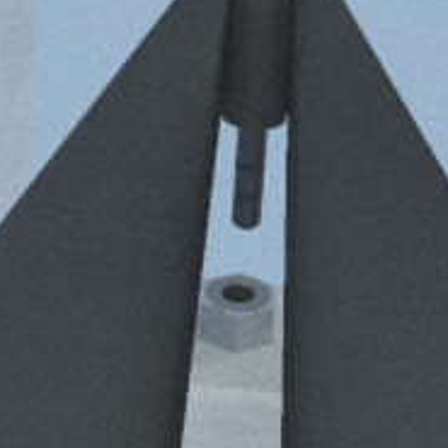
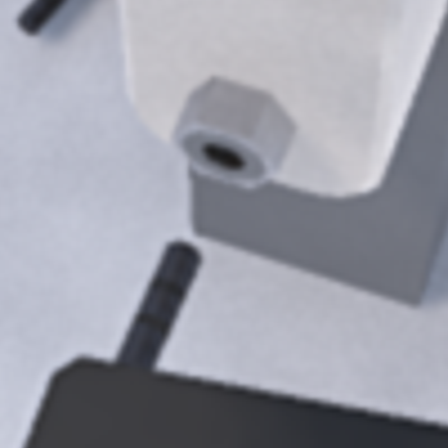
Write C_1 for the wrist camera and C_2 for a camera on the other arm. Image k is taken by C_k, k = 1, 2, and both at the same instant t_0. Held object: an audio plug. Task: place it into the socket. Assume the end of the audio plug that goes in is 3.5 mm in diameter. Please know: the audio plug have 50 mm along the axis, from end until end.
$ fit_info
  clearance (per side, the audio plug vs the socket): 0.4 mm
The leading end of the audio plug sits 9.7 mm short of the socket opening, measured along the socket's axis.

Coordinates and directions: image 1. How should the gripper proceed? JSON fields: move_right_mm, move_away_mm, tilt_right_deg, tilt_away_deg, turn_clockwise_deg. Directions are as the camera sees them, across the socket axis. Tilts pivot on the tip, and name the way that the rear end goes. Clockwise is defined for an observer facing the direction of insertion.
{"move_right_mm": -0.3, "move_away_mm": 0.2, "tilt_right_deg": 0, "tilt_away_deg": -1, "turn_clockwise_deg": 0}
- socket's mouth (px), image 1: (238, 293)
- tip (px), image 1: (245, 225)
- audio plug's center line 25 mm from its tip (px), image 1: (260, 26)
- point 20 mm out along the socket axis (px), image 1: (248, 146)
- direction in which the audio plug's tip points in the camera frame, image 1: [-0.05, 0.92, 0.39]
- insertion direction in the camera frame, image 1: [-0.05, 0.91, 0.41]
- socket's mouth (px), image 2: (223, 156)
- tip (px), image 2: (187, 247)
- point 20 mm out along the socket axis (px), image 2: (141, 350)
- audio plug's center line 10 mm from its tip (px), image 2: (142, 346)
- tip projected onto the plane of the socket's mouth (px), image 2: (225, 155)
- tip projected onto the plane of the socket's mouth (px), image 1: (240, 294)
